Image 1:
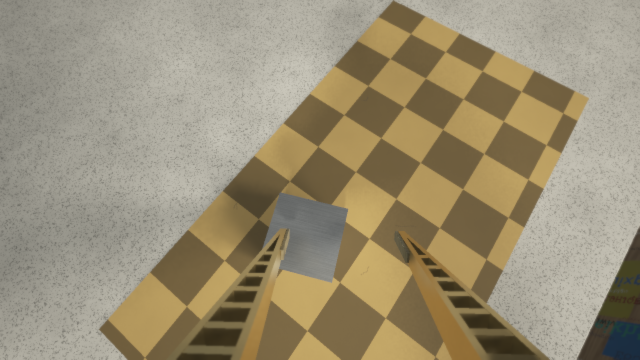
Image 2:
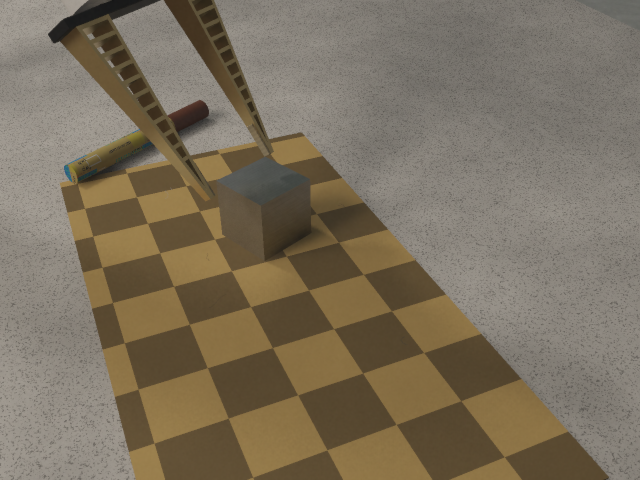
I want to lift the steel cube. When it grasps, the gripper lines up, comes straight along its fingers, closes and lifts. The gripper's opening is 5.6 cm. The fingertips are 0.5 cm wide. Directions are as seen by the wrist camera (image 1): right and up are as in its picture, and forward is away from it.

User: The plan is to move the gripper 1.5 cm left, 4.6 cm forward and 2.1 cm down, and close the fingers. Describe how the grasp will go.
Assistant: A finger hits the steel cube on the way in.

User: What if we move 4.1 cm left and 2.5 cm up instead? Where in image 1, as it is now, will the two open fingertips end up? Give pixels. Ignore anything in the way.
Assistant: [213, 185] and [317, 187]

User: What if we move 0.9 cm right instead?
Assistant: [306, 232] and [411, 235]

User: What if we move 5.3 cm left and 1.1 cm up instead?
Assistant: [191, 211] and [295, 213]

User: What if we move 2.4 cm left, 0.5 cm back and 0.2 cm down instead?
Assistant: [242, 238] and [350, 240]

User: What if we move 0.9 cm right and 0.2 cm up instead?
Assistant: [305, 229] and [410, 231]

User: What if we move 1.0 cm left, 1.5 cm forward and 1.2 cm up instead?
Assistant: [275, 208] and [371, 210]
